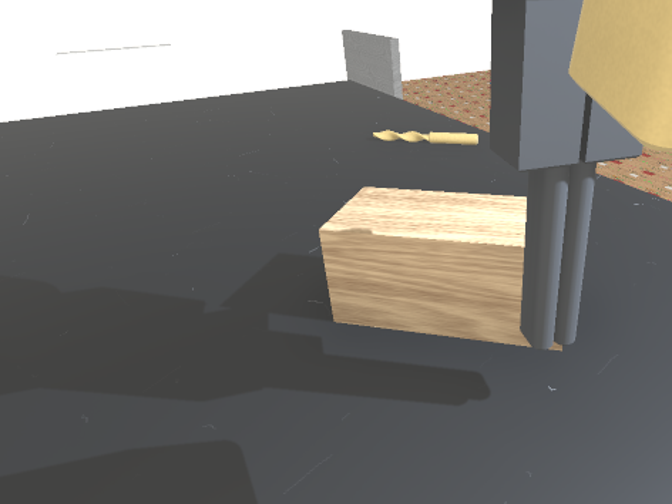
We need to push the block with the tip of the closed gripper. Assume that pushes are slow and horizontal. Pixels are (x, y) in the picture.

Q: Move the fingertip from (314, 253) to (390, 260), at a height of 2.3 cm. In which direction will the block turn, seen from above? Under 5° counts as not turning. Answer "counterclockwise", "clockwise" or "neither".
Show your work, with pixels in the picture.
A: In the picture, it goes mostly right.
The center of mass is at (454, 261). Projected to the push's height, it's at (454, 266).
The push's line passes through the center of mass.
Pushing right, through the center of mass, slides it with almost no turn.
Answer: neither
